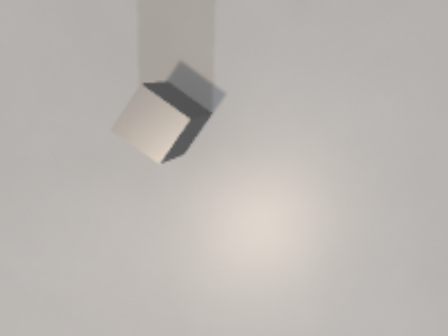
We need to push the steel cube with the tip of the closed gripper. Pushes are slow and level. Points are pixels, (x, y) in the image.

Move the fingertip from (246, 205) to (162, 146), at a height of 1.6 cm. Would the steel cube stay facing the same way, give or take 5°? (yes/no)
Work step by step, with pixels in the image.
In the image, it goes mostly left.
The center of mass is at (163, 121). Projected to the push's height, it's at (157, 122).
The push's line passes below the center of mass.
Pushing left, below the center of mass, turns it clockwise.
Answer: no
